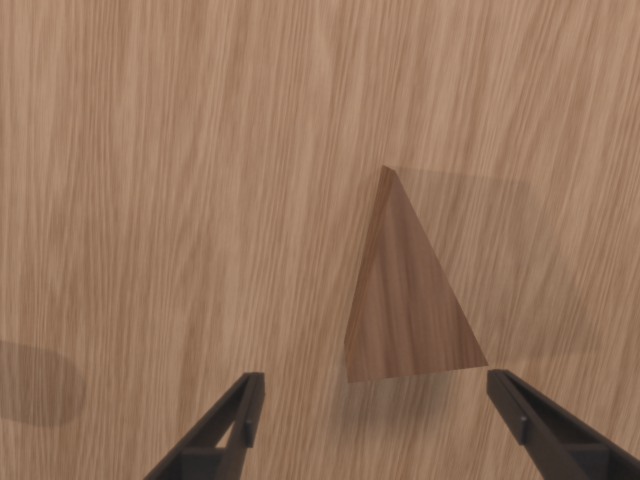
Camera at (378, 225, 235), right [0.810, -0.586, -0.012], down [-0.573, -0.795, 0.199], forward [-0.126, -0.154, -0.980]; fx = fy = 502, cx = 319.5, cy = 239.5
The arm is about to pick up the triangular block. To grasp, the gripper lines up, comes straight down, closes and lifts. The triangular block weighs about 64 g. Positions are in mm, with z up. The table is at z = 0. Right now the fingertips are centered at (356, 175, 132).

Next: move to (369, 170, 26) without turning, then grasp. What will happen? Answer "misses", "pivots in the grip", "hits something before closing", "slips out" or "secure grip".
secure grip

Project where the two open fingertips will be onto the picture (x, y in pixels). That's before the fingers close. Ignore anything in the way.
(326, 256) and (441, 255)

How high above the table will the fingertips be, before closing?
26 mm

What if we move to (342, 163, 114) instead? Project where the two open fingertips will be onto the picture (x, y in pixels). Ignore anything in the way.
(256, 413) and (443, 411)

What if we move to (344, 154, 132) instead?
(277, 478) and (490, 476)
